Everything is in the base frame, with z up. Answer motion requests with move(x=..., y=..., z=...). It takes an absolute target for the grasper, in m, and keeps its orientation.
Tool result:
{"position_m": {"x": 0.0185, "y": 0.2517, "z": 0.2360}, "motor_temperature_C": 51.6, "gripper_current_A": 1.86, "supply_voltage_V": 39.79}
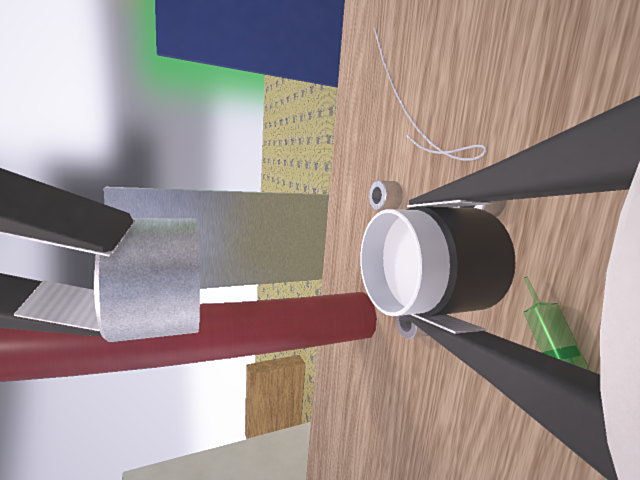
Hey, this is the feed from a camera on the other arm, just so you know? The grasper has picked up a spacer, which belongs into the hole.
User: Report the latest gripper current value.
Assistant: 1.86 A
